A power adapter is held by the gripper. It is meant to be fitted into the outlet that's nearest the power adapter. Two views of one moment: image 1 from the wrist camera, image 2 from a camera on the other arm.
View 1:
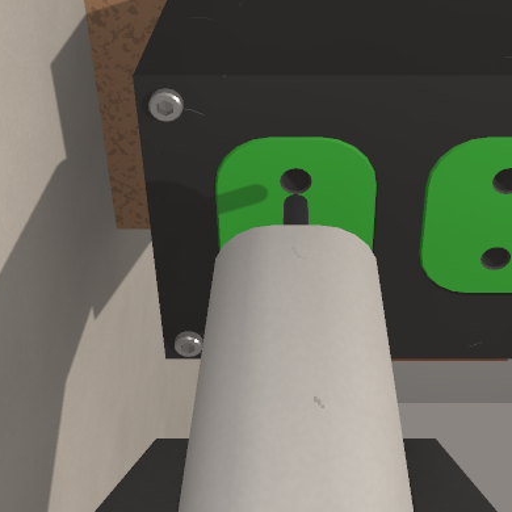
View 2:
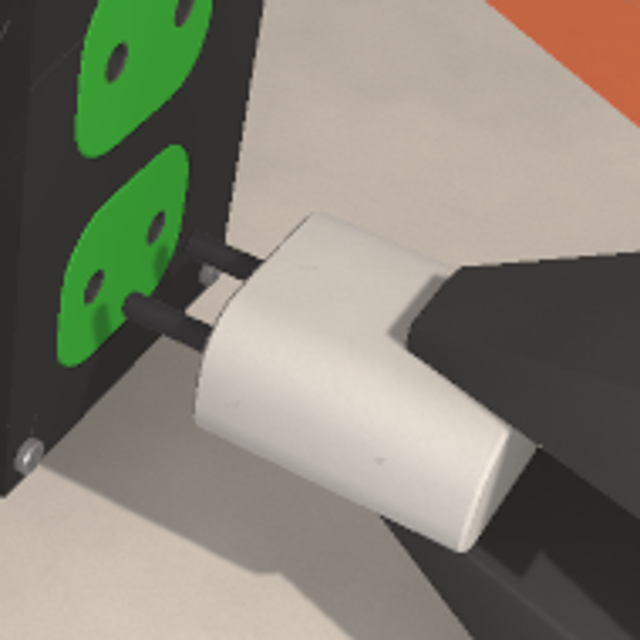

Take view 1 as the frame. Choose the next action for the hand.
It's lined up and straight, so guide it straight in.
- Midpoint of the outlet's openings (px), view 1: (295, 221)
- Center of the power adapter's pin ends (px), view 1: (295, 243)
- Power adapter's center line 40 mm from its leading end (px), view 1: (295, 450)
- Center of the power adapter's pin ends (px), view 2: (158, 271)
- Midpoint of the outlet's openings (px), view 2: (125, 256)
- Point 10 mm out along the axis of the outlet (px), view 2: (180, 281)
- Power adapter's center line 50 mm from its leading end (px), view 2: (448, 403)
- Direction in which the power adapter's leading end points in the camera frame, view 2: [-0.84, -0.43, 0.33]
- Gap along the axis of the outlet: 6.1 mm
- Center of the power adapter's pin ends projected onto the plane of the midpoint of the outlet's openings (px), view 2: (125, 256)
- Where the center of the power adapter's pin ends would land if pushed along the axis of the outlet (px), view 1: (295, 221)
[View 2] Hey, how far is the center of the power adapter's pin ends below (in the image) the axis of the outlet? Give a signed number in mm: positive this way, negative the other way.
0.0
